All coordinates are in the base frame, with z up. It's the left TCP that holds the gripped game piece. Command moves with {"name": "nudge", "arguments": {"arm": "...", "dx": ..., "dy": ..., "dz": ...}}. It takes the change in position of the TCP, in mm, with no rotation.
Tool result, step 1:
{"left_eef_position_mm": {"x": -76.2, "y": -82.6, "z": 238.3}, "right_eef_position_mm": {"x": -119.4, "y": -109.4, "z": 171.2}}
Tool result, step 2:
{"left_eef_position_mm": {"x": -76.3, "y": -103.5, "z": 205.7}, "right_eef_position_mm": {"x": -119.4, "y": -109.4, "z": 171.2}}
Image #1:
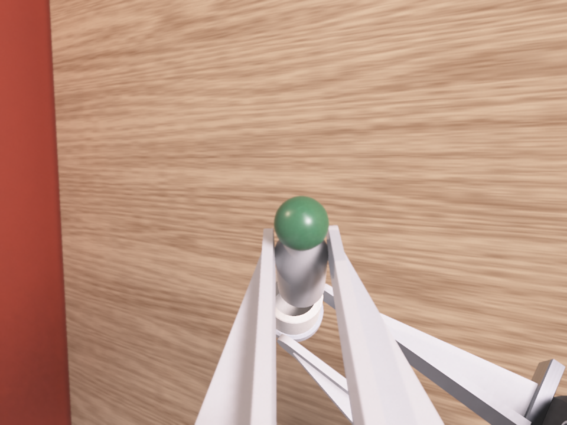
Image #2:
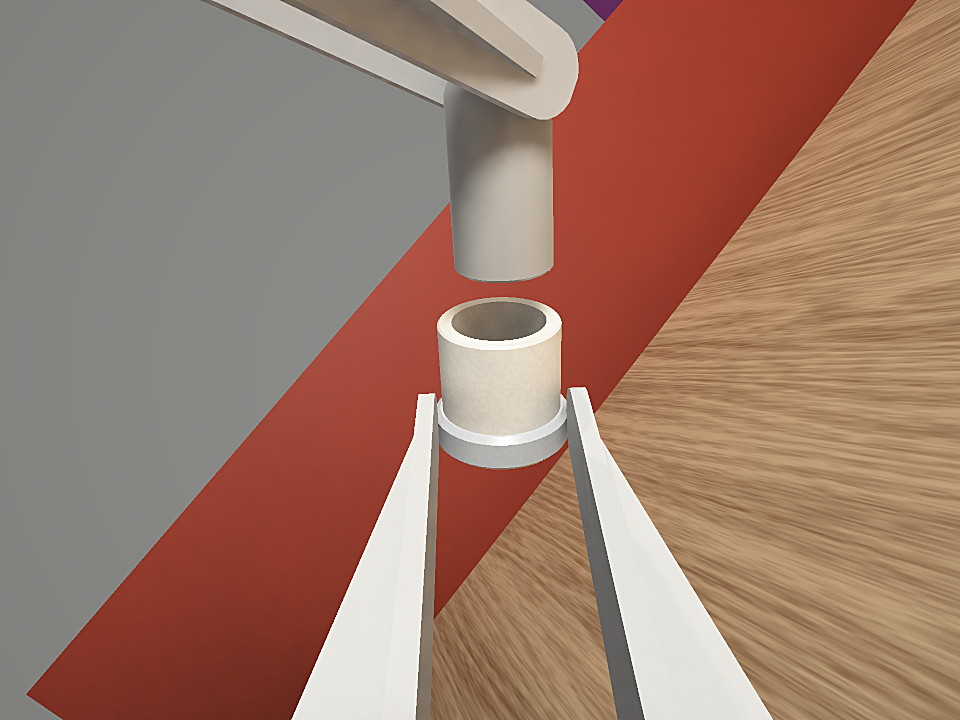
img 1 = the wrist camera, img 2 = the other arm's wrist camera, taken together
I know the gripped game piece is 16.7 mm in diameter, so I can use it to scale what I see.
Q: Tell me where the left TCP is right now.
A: {"x": -76.3, "y": -103.5, "z": 205.7}
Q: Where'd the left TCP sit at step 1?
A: {"x": -76.2, "y": -82.6, "z": 238.3}
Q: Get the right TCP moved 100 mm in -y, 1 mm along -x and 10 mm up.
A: {"name": "nudge", "arguments": {"arm": "right", "dx": -1.0, "dy": -100.0, "dz": 10.0}}
